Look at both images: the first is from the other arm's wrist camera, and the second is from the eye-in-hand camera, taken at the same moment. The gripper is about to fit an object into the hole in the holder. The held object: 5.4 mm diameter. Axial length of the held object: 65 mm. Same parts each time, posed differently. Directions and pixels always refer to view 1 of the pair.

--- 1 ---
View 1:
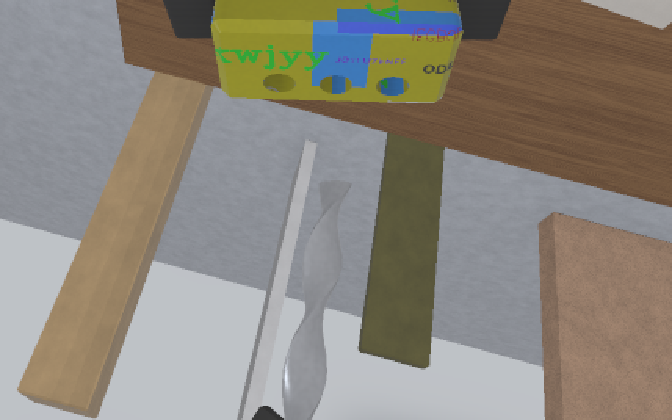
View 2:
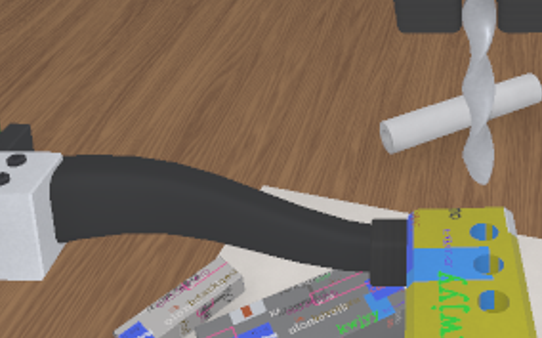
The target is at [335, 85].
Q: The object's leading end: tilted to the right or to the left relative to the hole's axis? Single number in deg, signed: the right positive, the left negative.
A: 9

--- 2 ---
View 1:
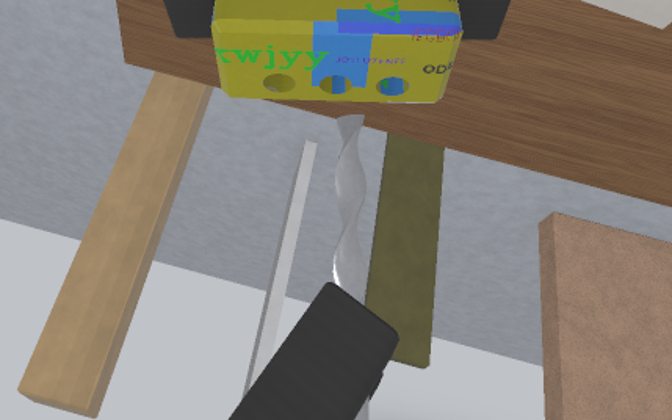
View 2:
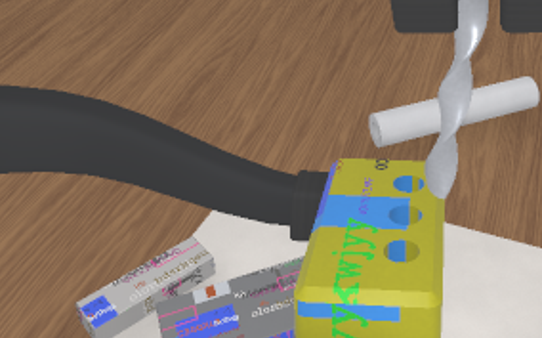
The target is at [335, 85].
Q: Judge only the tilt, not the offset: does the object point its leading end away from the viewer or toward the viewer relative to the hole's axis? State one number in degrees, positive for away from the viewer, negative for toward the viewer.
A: -8
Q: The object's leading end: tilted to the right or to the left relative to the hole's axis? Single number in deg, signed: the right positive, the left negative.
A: 1

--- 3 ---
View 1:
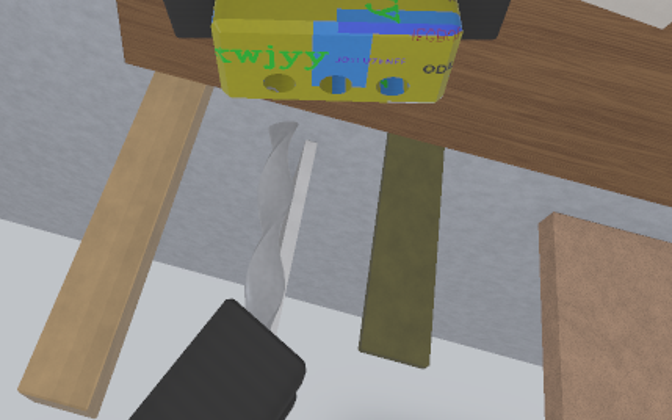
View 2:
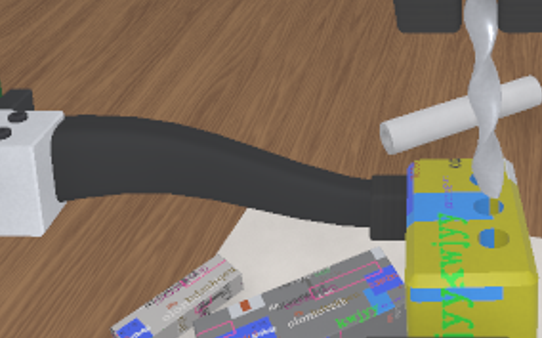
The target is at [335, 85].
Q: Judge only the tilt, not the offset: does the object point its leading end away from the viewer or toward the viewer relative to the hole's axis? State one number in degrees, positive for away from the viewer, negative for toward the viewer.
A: 2
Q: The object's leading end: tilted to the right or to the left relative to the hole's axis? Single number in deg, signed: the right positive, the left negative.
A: 3

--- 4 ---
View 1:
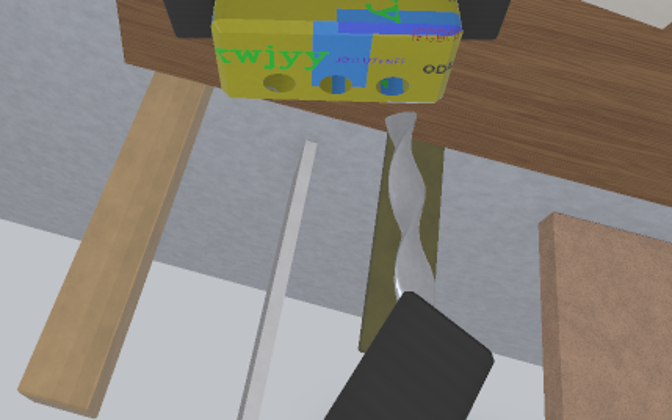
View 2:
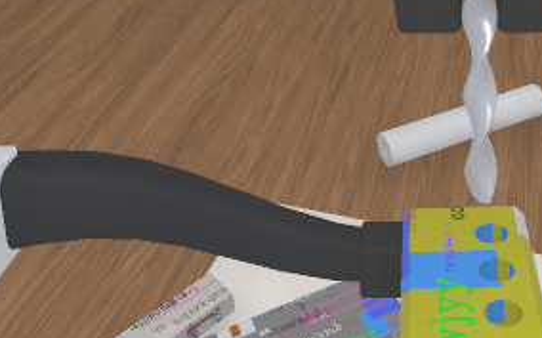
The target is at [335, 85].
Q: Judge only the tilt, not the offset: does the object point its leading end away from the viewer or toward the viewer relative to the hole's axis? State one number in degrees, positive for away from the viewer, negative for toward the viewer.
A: 0
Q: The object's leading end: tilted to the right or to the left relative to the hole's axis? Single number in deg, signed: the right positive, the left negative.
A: 0
